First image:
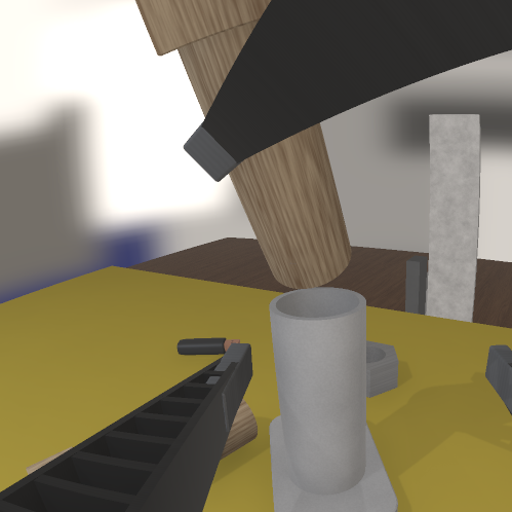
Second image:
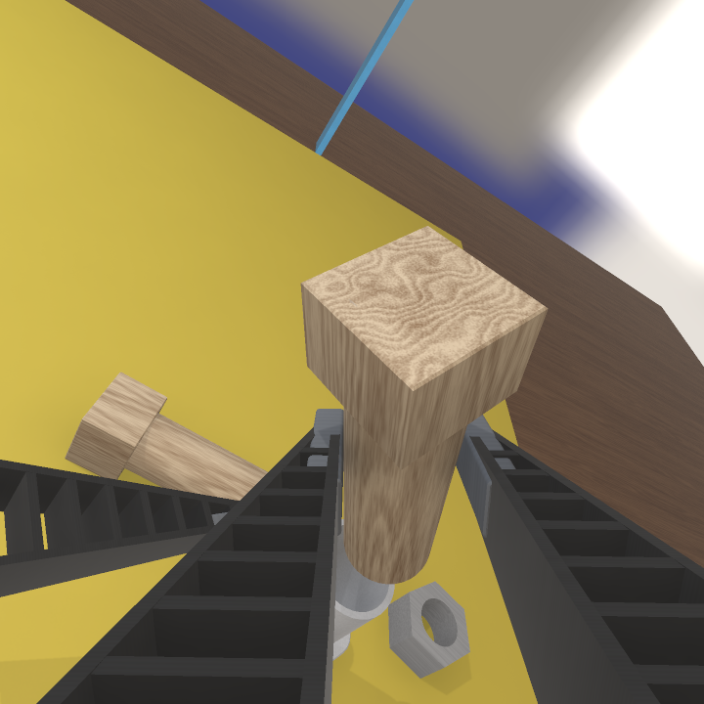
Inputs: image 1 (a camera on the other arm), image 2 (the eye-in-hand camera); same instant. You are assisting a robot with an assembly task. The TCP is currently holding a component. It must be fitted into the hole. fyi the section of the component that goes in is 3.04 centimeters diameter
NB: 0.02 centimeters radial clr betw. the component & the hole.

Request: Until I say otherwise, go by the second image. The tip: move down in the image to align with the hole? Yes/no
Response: yes

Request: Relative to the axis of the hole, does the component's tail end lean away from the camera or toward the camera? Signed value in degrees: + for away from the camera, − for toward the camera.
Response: -28

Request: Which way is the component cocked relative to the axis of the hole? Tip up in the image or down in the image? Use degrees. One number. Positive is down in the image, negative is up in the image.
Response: 17

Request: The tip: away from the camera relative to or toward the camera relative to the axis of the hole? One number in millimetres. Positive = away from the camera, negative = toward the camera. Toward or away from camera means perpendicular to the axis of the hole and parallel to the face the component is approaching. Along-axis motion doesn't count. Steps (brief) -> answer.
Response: The second image: tip at (387, 539), hole at (354, 566)
The first image: tip at (310, 257), hole at (317, 301)
Let g be the gap along the axis, d the offset away from the second image's camera, and s the offset downward in the second image
s ≈ -0.7 mm
In the second image it looks 14.5 mm out along the axis: 0.65 g + 0.76 d = 14.5
In the first image it looks 16.4 mm out along the axis: 0.94 g + 0.33 d + 0.06 s = 16.4
Solving: g = 15.4 mm, d = 5.9 mm
=> 5.9

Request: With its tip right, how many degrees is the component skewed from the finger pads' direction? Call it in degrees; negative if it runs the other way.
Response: 0
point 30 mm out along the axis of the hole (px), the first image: (313, 220)
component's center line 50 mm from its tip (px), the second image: (397, 464)
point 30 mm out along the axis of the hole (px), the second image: (403, 529)
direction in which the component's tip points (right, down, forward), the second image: [-0.01, 0.68, 0.73]
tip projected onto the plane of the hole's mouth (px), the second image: (363, 557)
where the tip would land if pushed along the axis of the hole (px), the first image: (312, 297)
